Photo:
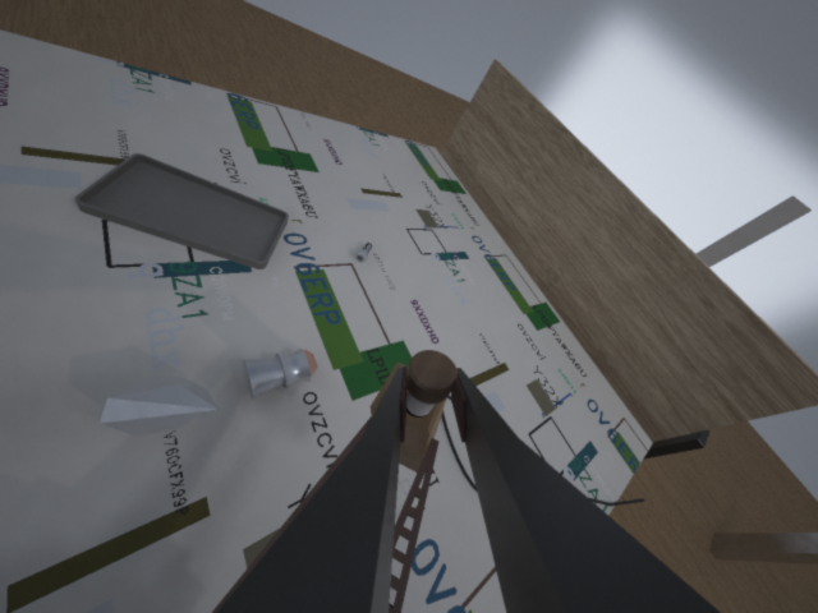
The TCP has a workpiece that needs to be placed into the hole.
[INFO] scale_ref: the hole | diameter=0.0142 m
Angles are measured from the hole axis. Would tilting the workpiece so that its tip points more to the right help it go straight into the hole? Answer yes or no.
yes
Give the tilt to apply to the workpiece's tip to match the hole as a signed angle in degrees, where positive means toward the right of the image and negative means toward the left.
+7°
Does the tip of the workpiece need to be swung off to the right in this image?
Yes.
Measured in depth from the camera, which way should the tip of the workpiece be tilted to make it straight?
Away from the camera
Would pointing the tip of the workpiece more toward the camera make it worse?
Yes
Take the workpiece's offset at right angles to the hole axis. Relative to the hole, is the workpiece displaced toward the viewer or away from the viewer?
Toward the viewer
